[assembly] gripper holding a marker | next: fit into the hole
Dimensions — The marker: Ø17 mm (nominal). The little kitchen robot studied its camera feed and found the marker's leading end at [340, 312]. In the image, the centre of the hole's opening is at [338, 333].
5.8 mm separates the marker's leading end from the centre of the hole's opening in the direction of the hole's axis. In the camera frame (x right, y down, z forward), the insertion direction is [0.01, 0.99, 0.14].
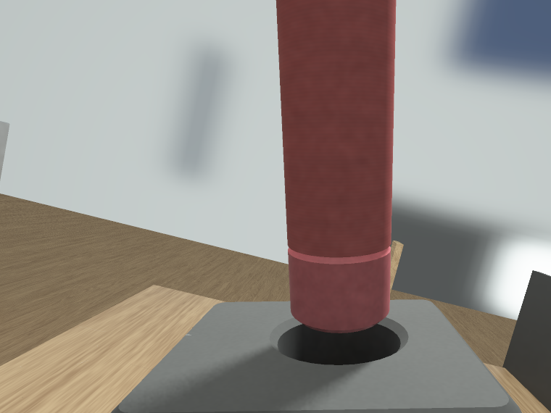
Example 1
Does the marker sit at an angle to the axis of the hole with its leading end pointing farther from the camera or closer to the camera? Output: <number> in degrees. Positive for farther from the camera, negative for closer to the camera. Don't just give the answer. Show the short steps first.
Leading end at [340, 312]
30 mm back along its center line: [337, 133]
If it were straight, that would be at [338, 134]
The difference has a component of 2.5 px closer to the camera
At about 0.76 px/mm, that's 2.5 / 0.76 = 3.3 mm
Its rear end leans asin(3.3 / 30) = 6° that way, so its leading end points farther from the camera
Final answer: 6

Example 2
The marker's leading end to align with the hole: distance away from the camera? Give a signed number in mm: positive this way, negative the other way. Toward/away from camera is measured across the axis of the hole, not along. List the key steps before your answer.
Leading end at [340, 312], hole at [338, 333]
Gap along the axis ≈ 5.8 mm
Pushed straight in, it lands at [340, 343]
Its miss has a component of 10.9 px closer to the camera
Scale that way ≈ 2.2 px/mm
Offset = 10.9 / 2.2 = 5.0 mm
Final answer: 5.0

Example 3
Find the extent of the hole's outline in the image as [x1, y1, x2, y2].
[277, 312, 400, 360]

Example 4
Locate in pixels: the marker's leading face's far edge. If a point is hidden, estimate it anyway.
[339, 294]

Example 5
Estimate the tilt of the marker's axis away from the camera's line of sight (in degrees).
65°

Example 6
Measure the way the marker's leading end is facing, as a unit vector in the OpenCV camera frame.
[0.01, 0.97, 0.25]

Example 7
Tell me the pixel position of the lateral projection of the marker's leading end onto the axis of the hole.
[338, 303]
